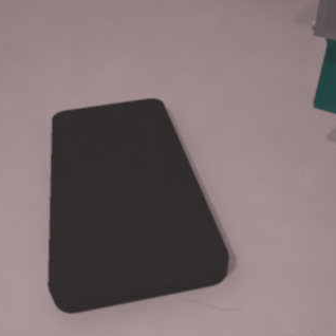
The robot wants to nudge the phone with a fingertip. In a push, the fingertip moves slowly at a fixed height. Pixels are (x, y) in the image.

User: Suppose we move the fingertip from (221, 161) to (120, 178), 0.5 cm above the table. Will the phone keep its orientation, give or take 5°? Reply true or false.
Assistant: true
